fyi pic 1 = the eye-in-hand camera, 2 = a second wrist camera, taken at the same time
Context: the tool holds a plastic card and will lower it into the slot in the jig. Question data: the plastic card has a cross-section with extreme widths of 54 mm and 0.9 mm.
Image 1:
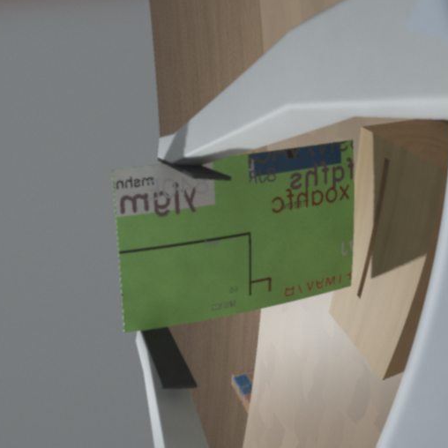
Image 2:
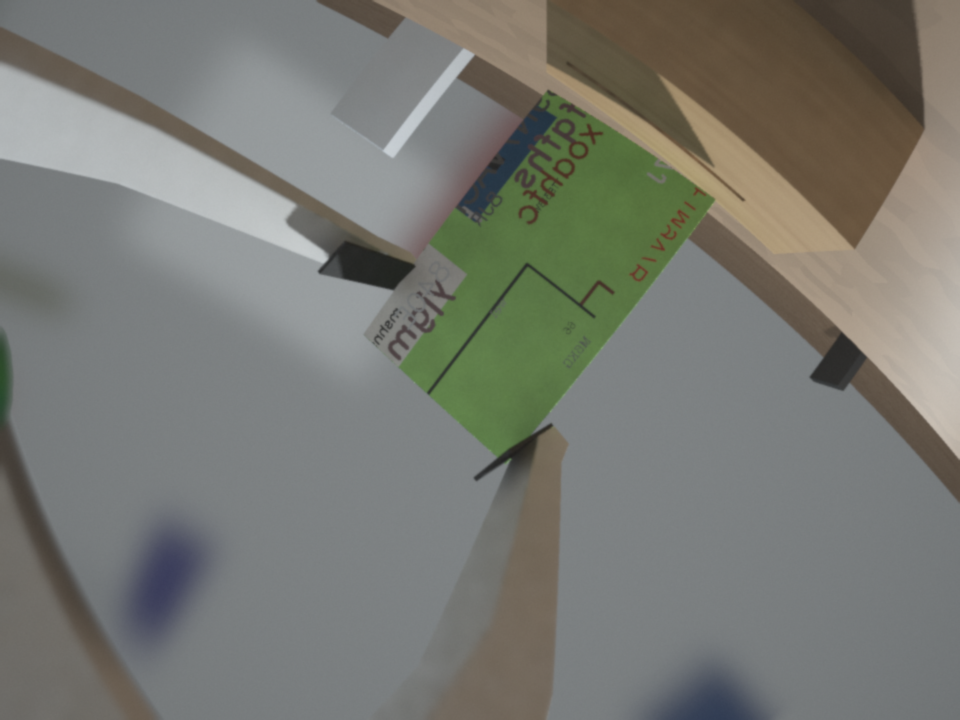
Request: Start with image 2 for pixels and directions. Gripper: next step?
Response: Twist the plastic card 15° clockwise, as seen from its back end. Move the plastic card 0.0040 m right and 0.0083 m to the near side. Then guide it straight in.
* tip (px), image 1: (353, 215)
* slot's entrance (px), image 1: (373, 233)
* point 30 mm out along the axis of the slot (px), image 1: (303, 250)
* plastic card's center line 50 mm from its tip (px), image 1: (228, 239)
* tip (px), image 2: (629, 139)
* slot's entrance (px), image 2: (658, 128)
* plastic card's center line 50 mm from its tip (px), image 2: (513, 289)
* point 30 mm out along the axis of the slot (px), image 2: (586, 221)
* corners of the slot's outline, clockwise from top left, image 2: (566, 60), (746, 200), (742, 201), (566, 64)
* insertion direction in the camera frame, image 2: [0.60, -0.78, -0.19]
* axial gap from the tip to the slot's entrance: 0.0044 m
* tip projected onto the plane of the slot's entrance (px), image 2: (639, 127)
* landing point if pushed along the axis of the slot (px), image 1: (363, 213)
